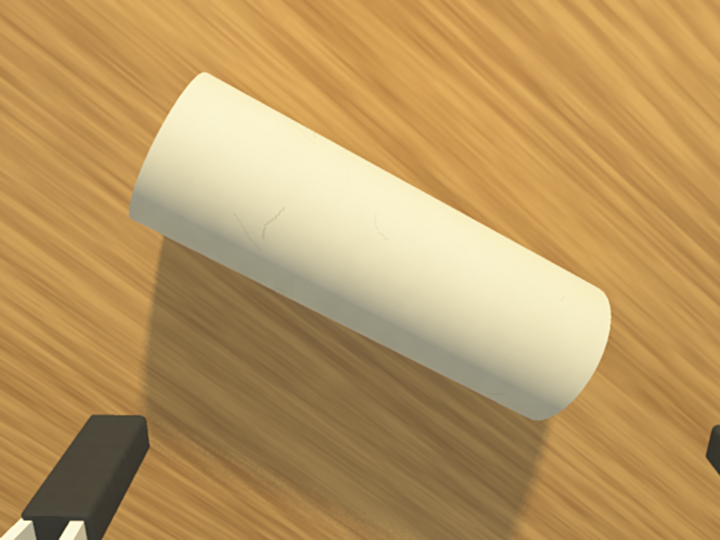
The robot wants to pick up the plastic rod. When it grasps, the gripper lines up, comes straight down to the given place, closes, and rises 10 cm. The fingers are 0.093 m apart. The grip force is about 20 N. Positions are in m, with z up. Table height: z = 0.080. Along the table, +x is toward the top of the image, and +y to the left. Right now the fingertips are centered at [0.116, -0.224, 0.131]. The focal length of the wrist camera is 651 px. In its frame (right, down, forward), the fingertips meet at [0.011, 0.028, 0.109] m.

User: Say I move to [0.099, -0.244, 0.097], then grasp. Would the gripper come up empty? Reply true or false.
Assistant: true

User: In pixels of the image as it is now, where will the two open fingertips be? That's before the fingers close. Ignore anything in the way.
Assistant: [294, 407] and [711, 414]
